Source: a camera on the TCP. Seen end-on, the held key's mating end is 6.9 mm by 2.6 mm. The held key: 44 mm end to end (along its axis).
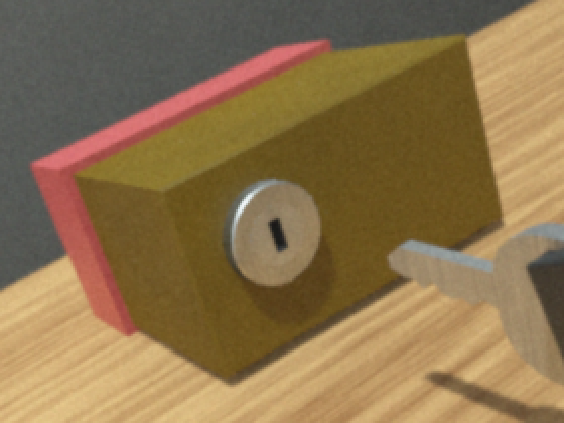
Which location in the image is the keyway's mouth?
(278, 234)

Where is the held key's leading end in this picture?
(394, 258)

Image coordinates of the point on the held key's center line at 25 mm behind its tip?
(528, 297)

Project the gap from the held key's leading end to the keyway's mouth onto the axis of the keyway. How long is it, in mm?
34.2 mm

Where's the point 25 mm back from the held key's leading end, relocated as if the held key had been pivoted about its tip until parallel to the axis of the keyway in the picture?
(528, 287)

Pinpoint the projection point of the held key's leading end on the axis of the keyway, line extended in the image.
(398, 261)

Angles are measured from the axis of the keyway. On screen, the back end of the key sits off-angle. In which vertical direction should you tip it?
Up

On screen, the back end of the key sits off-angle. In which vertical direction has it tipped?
Down

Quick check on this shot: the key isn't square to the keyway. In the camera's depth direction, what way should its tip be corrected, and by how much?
Away from the camera, 2°

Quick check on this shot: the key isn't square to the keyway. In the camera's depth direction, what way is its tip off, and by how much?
Toward the camera, 2°

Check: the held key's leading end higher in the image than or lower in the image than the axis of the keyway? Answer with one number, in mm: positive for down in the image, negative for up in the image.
-0.5

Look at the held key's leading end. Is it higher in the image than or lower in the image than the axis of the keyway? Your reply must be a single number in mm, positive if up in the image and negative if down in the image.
0.5
